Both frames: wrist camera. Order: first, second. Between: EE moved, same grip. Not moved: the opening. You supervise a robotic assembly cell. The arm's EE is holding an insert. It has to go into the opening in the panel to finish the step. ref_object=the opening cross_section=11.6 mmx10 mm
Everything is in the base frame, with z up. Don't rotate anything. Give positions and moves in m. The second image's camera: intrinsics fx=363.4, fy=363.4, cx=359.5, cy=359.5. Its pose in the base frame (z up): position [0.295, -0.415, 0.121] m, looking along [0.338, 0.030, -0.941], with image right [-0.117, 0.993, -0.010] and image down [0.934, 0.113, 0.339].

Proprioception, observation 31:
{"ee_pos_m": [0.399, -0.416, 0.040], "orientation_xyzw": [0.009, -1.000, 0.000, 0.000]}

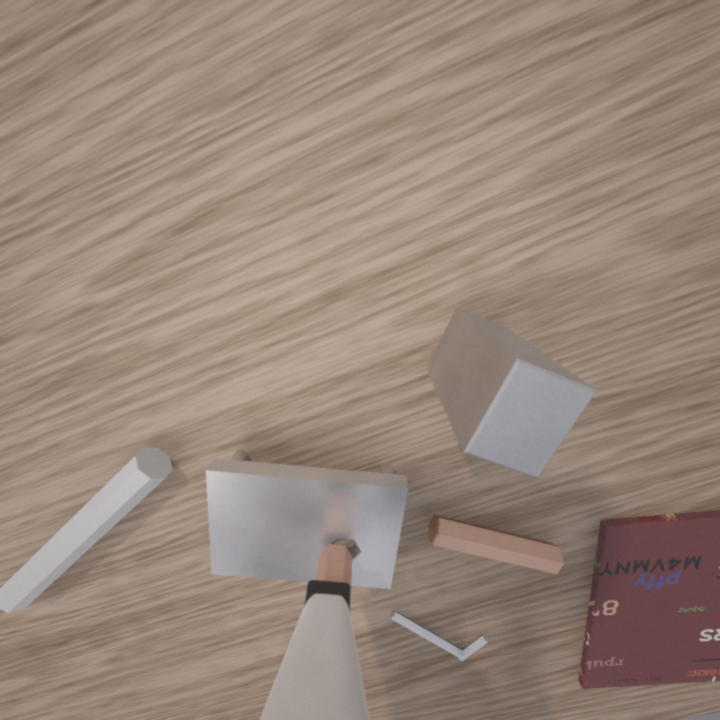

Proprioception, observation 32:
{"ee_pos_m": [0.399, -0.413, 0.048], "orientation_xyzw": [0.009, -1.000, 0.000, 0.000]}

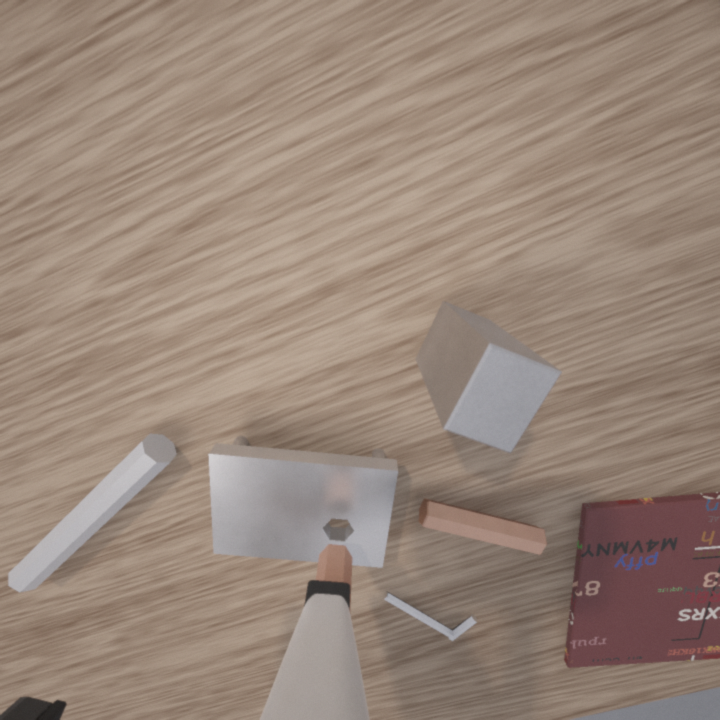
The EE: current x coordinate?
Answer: 0.399 m

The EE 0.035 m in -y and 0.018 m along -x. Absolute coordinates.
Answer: [0.381, -0.448, 0.048]
